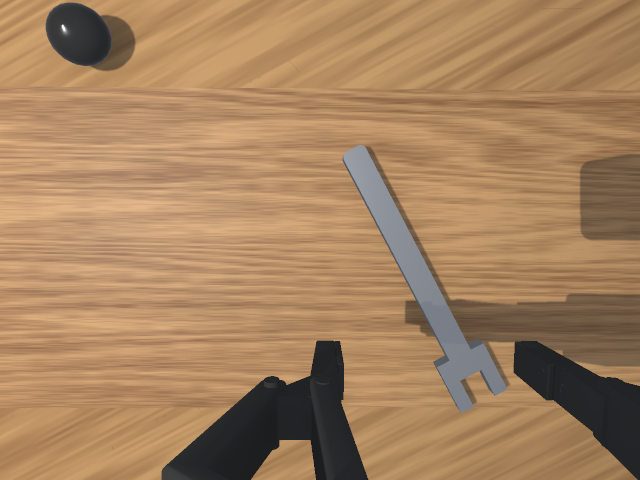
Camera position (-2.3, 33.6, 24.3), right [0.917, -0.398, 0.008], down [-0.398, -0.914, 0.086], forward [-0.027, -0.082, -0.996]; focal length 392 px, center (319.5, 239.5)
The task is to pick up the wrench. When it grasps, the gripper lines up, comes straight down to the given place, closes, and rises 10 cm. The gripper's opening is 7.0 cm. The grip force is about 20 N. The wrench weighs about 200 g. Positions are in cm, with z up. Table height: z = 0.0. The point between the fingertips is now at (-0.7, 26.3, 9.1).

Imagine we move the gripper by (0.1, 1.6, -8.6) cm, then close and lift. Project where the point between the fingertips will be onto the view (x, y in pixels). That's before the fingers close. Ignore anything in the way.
(379, 279)

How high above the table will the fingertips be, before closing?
0.5 cm

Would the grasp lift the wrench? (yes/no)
no
